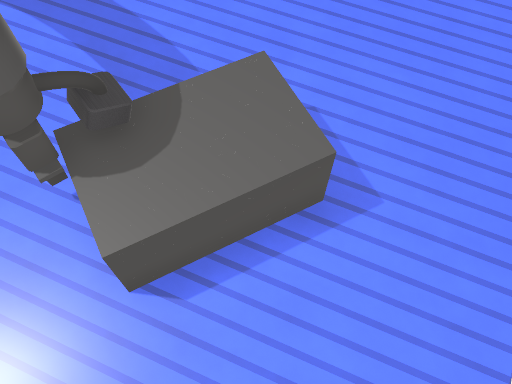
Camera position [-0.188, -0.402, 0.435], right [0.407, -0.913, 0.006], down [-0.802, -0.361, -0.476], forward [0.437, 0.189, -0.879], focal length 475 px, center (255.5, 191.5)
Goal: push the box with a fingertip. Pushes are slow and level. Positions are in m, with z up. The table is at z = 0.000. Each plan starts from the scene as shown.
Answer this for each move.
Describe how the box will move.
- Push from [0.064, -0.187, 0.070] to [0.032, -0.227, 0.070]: It slides along with almost no turn.
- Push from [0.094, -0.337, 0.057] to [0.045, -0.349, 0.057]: It slides, and turns clockwise by about 15° (seen from above).
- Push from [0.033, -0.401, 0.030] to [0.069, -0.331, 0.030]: It slides, and turns counterclockwise by about 25° (seen from above).
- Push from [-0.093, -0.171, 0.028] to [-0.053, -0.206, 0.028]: It slides along with almost no turn.
